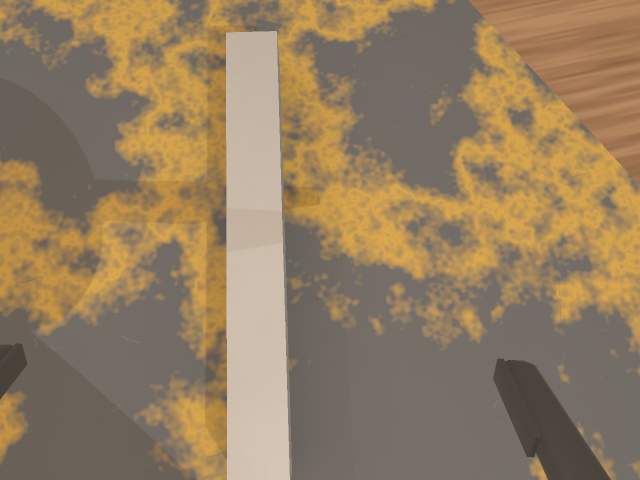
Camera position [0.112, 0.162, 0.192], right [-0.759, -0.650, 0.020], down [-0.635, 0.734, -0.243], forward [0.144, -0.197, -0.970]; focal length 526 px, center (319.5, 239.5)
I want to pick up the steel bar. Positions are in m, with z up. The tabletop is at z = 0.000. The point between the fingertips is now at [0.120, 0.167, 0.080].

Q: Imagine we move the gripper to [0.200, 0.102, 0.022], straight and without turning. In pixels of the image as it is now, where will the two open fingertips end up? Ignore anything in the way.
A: [96, 70] and [367, 80]

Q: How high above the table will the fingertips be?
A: 0.022 m

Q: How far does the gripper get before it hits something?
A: All the way
